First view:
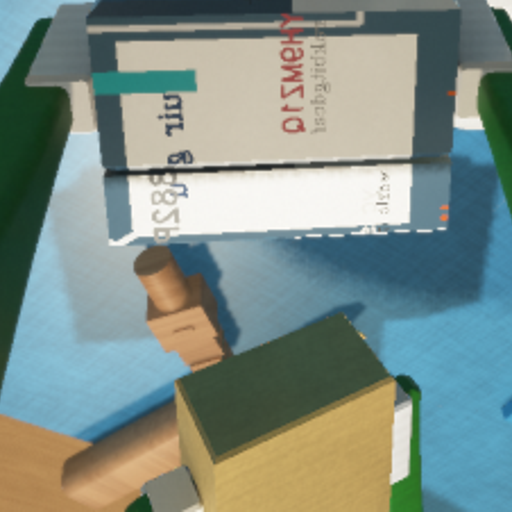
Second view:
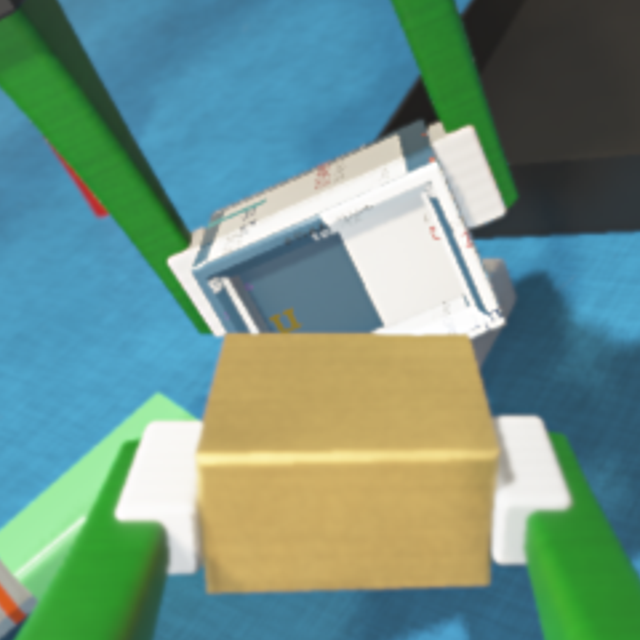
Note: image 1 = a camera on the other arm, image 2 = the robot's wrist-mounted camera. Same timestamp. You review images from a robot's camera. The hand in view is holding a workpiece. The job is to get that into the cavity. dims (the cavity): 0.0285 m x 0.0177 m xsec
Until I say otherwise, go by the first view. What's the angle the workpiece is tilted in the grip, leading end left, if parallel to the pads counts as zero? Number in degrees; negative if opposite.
0

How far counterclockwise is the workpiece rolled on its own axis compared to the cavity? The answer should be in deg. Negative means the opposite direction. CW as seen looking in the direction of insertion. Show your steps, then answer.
Across its leading end, its midline runs from (197, 415) to (364, 342)
Matched to the cavity, that would run from (191, 383) to (376, 370)
So it's rolled about 25° clockwise
Answer: -25

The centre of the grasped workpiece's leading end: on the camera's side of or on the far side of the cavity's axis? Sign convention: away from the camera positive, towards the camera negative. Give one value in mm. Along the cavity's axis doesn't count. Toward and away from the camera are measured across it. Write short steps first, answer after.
The first view: leading end at (285, 377), cavity at (281, 174)
The second view: leading end at (348, 391), cavity at (352, 299)
Let g be the gap along the axis, d the offset away from the first view's camera, and s the offset to the right in the first view
s ≈ 0.1 mm
In the first view it looks 25.8 mm out along the axis: 0.84 g - 0.55 d = 25.8
In the second view it looks 10.0 mm out along the axis: 0.38 g + 0.85 d - 0.37 s = 10.0
Solving: g = 29.7 mm, d = -1.5 mm
Answer: -1.5

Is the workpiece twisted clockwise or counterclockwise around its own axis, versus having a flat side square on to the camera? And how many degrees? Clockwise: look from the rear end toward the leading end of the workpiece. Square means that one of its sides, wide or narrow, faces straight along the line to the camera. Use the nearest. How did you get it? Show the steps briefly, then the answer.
Across its leading end, its midline runs from (197, 415) to (364, 342)
Square to the camera, that would run from (191, 383) to (376, 371)
So it's rolled about 25° clockwise
Answer: clockwise, 25 deg

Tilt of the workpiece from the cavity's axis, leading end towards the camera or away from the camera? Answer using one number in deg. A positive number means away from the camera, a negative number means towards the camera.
0
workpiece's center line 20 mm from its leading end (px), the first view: (286, 488)
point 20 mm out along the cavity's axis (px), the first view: (283, 308)
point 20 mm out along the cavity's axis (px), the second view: (353, 363)
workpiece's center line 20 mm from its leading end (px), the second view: (349, 495)
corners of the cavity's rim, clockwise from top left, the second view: (226, 284), (422, 199), (472, 313), (287, 391)
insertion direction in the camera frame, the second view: [-0.09, -0.46, 0.88]
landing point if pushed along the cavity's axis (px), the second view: (347, 289)
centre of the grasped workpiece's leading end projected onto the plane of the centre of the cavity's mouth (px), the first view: (281, 181)
